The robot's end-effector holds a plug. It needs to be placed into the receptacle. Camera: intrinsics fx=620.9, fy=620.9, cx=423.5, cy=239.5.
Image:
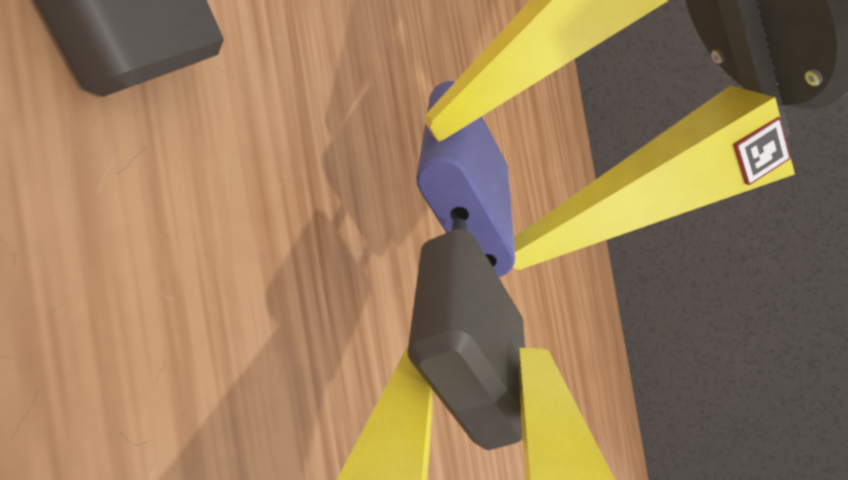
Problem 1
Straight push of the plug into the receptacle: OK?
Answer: Yes. It's lined up and straight, so slide it straight in.

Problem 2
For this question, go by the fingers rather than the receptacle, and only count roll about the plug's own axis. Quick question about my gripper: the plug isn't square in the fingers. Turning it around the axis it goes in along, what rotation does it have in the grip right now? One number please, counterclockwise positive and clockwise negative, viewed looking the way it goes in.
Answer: 26°

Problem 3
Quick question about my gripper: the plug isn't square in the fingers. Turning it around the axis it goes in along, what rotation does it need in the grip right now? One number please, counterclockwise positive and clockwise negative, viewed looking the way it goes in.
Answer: -26°

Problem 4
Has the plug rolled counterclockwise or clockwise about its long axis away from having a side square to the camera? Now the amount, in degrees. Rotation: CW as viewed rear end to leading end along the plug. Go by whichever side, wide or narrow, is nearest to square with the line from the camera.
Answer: counterclockwise, 27°

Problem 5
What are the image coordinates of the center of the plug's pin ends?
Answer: [474, 248]

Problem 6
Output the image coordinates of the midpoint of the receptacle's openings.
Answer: [473, 238]

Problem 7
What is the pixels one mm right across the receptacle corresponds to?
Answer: 3.3

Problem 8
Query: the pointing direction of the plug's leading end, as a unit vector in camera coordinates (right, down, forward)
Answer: [0.07, -0.58, 0.81]

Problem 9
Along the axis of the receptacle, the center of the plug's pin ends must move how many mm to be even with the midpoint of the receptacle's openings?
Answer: 5.0 mm

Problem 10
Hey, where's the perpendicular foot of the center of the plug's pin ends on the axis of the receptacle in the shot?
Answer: [473, 248]

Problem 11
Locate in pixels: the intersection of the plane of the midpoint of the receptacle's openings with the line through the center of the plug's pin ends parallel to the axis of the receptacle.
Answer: [474, 238]
